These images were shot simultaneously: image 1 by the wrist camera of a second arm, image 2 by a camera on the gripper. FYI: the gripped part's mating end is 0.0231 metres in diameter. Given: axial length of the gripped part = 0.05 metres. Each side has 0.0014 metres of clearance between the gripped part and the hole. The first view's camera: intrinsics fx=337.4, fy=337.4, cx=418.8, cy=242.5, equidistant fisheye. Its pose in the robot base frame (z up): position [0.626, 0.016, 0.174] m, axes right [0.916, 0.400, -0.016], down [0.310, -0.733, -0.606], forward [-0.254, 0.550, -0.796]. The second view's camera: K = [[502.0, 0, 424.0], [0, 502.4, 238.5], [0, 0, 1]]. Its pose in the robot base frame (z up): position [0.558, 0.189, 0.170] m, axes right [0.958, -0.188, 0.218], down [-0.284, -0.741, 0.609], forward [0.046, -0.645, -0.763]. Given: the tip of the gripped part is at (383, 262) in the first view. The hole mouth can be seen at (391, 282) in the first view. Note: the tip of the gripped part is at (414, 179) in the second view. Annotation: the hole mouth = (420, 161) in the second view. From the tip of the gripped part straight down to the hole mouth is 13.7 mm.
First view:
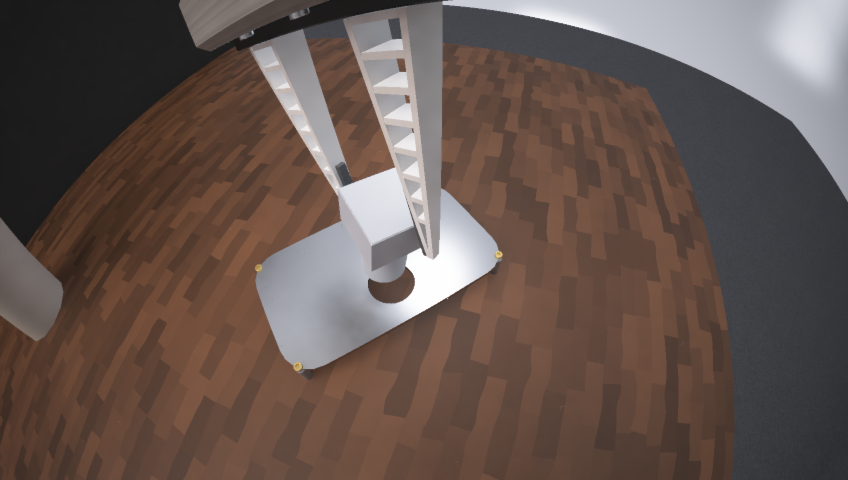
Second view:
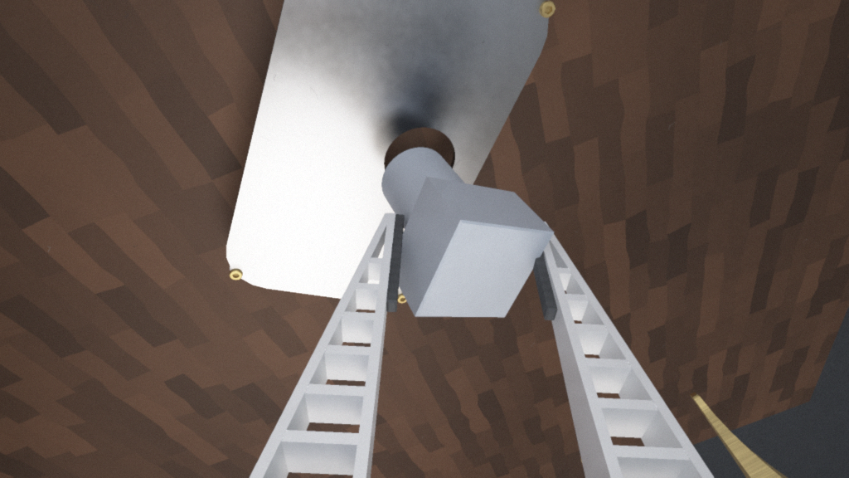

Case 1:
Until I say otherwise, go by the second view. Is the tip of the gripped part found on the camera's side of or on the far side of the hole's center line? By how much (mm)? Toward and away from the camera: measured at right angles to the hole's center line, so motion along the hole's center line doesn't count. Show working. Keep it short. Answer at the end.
The second view: tip at (414, 179), hole at (420, 161)
The first view: tip at (383, 262), hole at (391, 282)
Let g be the gap along the axis, d the offset away from the second view's camera, and s the offset to the right in the second view
s ≈ -4.1 mm
In the second view it looks 4.7 mm out along the axis: 0.53 g + 0.85 d + 0.02 s = 4.7
In the first view it looks 10.9 mm out along the axis: 0.52 g - 0.77 d - 0.38 s = 10.9
Solving: g = 13.7 mm, d = -2.9 mm
Final answer: 2.9 mm to the camera's side

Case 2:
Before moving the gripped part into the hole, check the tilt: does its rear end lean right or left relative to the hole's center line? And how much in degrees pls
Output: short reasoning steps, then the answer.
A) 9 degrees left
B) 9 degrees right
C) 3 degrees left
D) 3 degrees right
Tip at (414, 179)
50 mm back along its center line: (485, 274)
If it were straight, that would be at (454, 280)
The difference has a component of 31.1 px right
At about 3.9 px/mm, that's 31.1 / 3.9 = 8.0 mm
Its rear end leans asin(8.0 / 50) = 9° that way, so its tip points left
Final answer: B

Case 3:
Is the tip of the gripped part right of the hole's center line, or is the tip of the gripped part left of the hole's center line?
left

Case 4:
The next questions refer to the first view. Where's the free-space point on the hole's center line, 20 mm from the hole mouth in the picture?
(388, 261)

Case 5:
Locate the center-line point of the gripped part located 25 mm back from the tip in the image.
(385, 236)

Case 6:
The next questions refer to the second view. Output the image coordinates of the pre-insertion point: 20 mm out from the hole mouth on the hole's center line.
(433, 191)

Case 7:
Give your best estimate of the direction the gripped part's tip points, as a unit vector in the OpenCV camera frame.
[-0.38, -0.58, 0.72]

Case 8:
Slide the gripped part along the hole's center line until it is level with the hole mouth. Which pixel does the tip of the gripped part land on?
(406, 159)

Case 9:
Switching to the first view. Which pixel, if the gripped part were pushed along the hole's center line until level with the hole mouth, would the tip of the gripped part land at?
(386, 276)

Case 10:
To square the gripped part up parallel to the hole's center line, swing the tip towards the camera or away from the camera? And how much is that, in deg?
7 degrees towards

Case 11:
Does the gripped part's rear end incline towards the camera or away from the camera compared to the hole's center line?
towards
